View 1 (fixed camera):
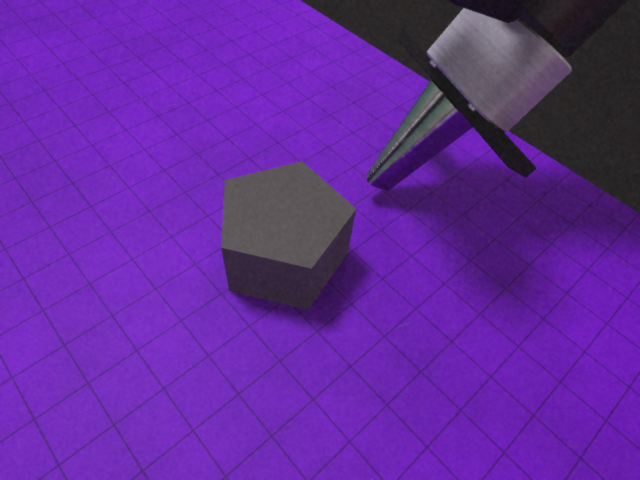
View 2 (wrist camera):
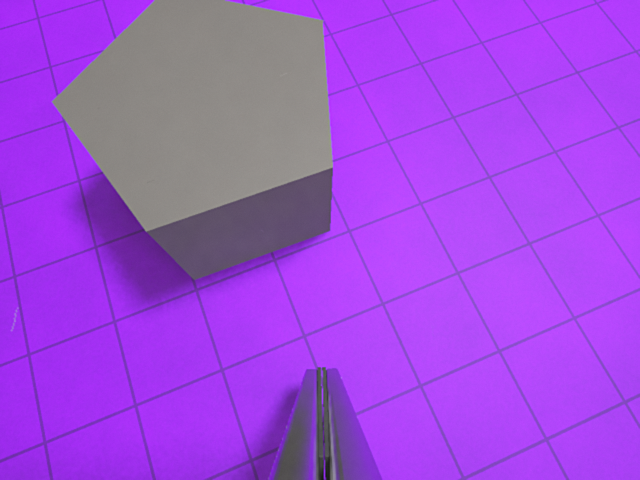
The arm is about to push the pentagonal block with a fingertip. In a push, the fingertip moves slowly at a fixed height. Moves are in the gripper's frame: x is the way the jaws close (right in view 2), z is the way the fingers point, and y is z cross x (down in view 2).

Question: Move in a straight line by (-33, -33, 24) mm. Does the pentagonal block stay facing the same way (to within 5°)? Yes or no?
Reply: No
